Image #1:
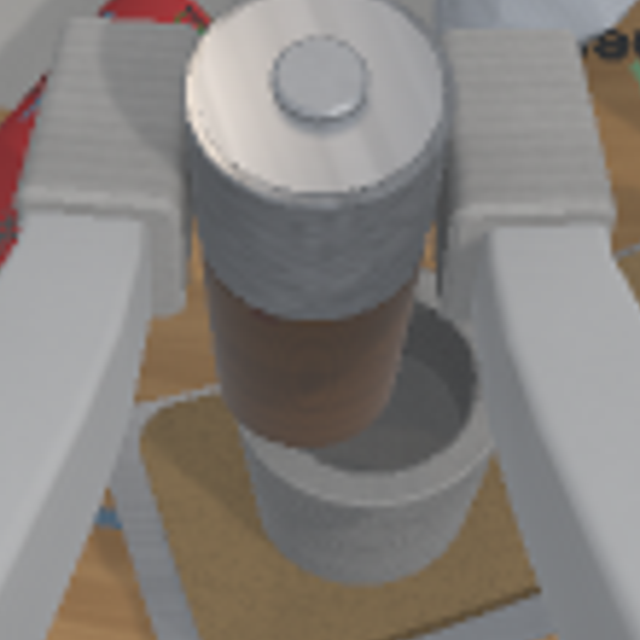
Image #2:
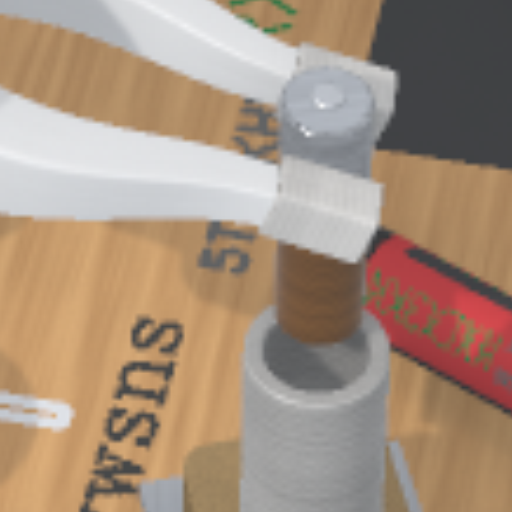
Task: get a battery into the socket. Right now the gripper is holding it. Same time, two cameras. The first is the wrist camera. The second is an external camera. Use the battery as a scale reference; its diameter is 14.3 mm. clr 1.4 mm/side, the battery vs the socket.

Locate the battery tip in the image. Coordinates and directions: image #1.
[305, 371]
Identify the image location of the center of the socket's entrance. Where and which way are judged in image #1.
[372, 378]
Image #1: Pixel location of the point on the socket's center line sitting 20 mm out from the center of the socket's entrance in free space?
[379, 299]
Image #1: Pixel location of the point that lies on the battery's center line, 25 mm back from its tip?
[311, 262]
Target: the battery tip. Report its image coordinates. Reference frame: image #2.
[319, 311]
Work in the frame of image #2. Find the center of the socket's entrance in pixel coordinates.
[316, 348]
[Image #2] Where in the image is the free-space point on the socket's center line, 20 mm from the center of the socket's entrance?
[319, 264]
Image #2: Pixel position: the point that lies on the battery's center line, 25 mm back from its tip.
[323, 208]
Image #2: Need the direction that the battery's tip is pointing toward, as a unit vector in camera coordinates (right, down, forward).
[0.03, 0.72, 0.69]
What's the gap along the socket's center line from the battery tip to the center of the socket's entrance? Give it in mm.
2.7 mm
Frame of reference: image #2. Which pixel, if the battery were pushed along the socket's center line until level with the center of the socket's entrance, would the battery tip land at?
[318, 323]
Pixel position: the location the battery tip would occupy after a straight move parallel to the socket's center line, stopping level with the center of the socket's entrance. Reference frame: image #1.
[306, 380]
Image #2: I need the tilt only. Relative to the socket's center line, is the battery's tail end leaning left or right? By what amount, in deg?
right, 0.1 degrees
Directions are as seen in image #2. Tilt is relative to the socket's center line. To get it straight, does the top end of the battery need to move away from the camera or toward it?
Away
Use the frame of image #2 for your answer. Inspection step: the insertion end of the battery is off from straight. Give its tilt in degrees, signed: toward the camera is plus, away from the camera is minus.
-1.8°
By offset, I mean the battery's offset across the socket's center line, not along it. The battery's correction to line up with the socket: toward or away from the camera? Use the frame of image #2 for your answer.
Toward
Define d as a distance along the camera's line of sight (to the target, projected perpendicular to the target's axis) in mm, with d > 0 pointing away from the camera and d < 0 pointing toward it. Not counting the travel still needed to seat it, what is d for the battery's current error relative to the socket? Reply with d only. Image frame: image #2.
5.4
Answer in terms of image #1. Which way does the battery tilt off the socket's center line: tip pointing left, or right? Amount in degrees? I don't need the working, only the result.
left, 1.8 degrees
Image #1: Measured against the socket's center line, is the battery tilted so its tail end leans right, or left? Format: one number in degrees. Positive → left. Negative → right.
-1.8
